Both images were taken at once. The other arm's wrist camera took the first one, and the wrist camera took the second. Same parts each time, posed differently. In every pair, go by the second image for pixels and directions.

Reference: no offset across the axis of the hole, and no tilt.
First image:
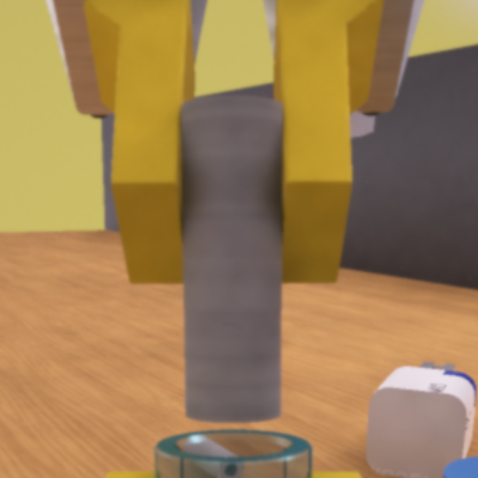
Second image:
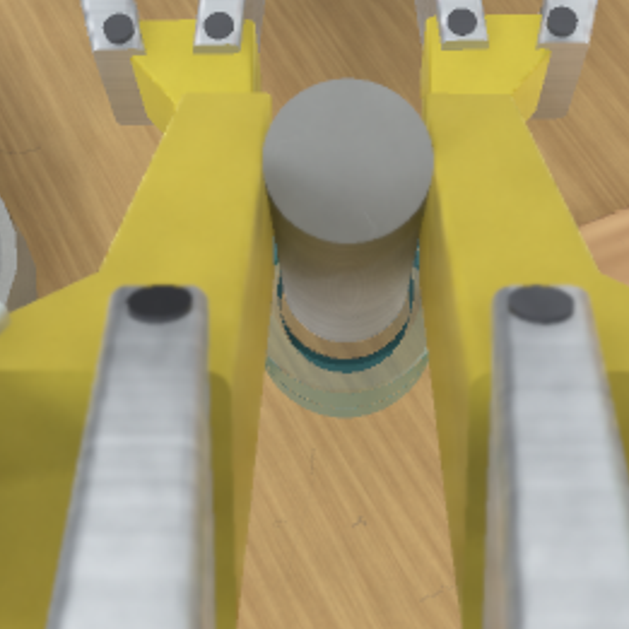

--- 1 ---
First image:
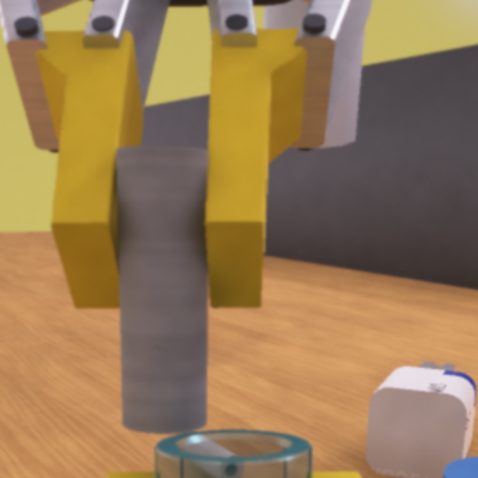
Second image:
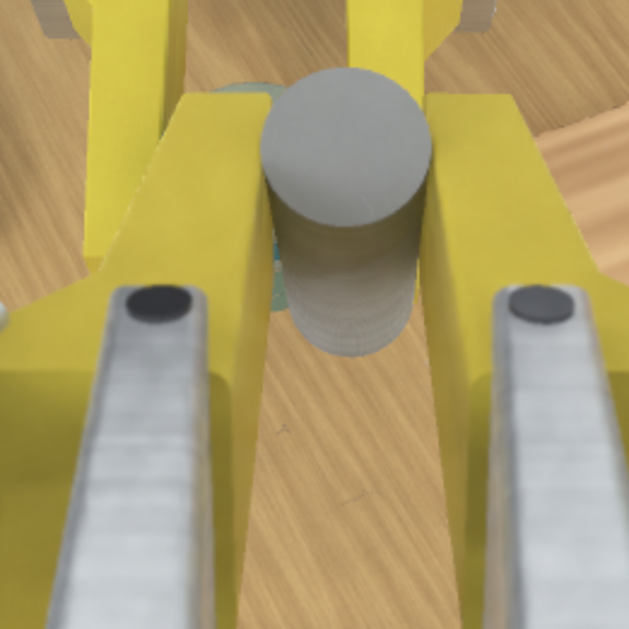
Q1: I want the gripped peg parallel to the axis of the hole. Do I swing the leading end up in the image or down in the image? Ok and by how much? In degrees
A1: 3.8° up
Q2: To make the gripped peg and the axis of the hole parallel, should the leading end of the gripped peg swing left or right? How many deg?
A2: 0.9° left
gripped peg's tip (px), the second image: (350,293)
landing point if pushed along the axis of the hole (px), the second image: (350,294)
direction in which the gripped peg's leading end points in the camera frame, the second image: [0.02, 0.50, 0.87]

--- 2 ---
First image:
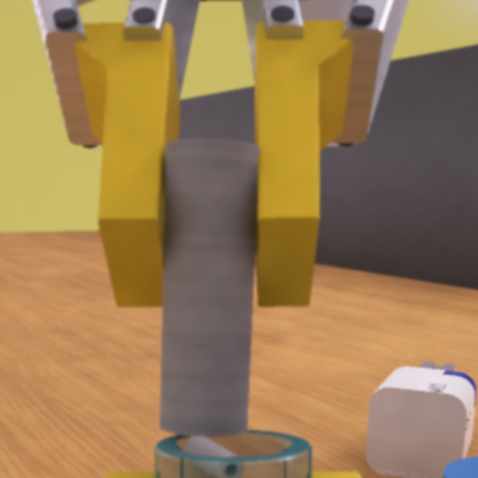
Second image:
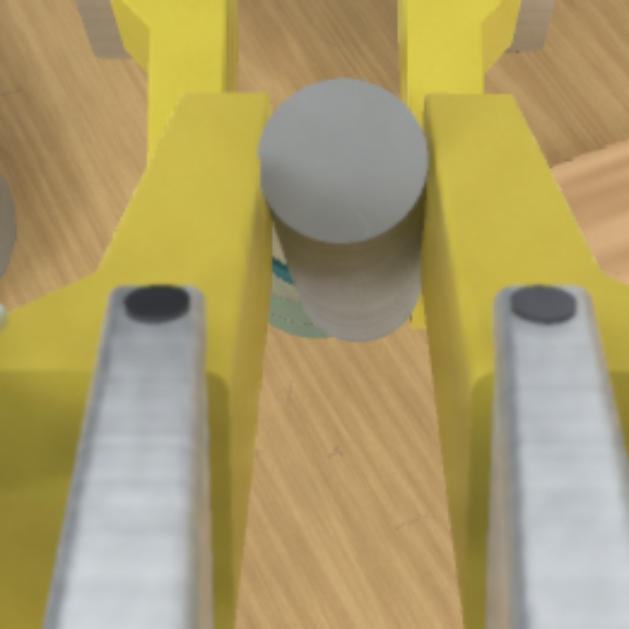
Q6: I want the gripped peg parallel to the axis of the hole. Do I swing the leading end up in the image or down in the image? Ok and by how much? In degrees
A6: 0.0°
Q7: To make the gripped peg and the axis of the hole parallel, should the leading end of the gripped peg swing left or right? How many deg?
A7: 2.6° left
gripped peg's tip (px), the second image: (358,278)
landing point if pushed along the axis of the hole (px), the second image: (358,279)
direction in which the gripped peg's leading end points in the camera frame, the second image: [0.05, 0.44, 0.90]
